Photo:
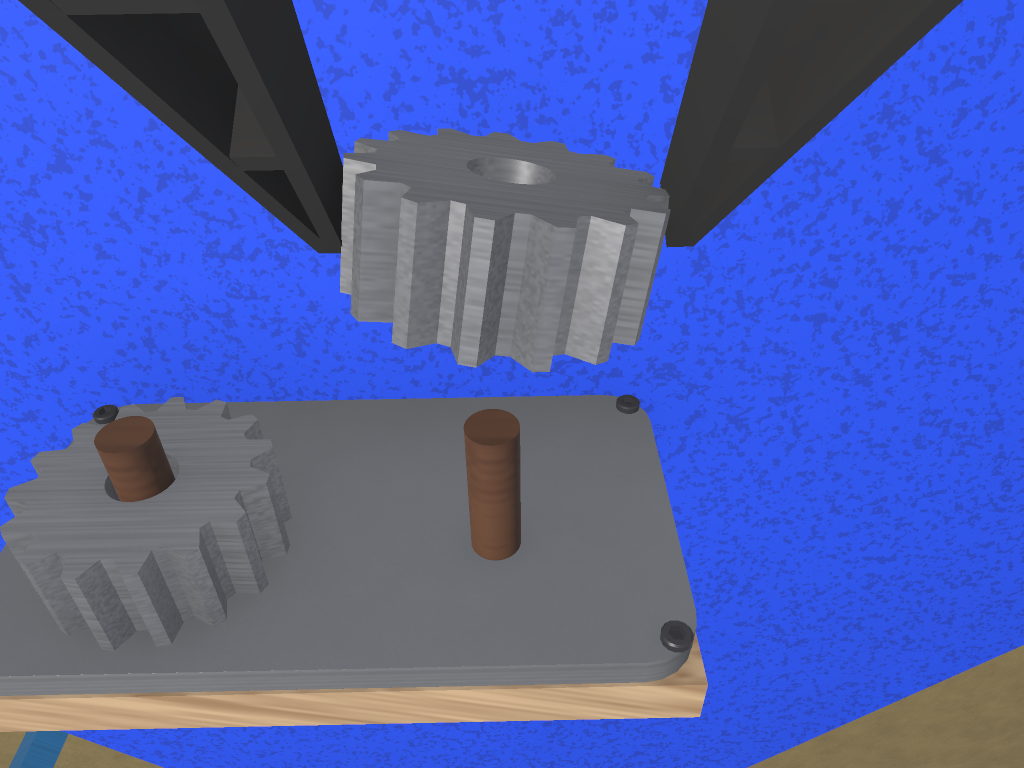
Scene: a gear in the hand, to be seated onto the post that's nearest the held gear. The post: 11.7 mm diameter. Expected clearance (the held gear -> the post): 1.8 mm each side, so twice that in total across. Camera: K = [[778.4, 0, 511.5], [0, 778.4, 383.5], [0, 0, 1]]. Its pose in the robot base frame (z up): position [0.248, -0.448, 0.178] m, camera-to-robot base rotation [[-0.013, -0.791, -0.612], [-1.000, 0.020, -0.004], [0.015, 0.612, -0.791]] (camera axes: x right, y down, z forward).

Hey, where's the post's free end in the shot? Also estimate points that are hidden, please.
(491, 426)
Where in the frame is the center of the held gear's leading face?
(494, 296)
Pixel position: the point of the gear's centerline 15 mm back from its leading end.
(505, 217)
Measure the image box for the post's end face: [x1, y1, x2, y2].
[463, 408, 519, 445]
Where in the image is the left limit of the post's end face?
(463, 427)
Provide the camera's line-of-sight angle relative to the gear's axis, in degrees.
66
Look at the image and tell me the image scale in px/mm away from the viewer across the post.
3.2
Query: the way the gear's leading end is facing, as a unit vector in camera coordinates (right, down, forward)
[-0.13, 0.86, 0.49]
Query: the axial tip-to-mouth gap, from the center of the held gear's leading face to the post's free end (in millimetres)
31.5
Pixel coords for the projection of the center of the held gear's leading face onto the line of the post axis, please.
(486, 296)
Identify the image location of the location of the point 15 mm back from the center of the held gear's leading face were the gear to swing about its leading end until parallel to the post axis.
(492, 221)
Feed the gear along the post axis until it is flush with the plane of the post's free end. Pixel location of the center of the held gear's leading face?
(498, 427)
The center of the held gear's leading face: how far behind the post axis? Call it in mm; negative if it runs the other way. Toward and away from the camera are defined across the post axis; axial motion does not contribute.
-0.2
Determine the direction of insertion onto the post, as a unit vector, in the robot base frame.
[-1.00, 0.00, 0.00]
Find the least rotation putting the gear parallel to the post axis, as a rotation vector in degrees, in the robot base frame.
[0, -8, 9]
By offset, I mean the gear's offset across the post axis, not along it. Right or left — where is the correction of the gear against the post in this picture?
Left
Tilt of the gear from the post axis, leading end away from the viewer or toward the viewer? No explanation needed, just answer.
toward
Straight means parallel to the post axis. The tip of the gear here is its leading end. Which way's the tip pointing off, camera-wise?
Toward the camera.
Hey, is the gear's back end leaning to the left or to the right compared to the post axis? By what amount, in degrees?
9° right
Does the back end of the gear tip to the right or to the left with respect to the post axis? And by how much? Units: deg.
9° right
